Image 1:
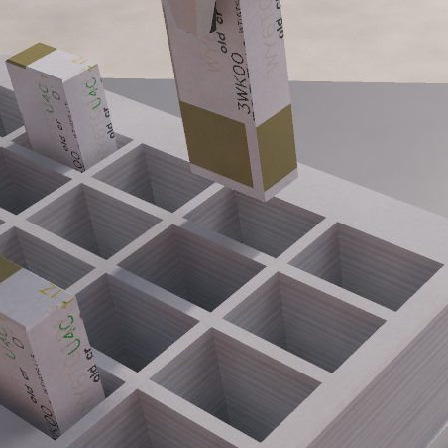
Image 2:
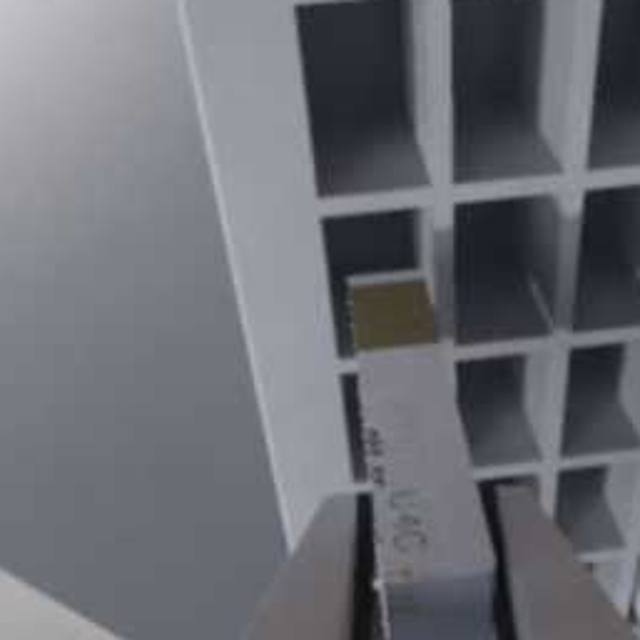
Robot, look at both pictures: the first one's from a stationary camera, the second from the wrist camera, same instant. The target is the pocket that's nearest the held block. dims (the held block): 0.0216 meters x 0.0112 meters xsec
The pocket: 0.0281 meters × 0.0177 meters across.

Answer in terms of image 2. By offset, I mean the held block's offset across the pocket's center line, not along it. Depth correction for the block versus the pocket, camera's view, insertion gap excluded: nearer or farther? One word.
nearer
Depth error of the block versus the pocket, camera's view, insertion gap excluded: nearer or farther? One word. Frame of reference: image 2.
farther
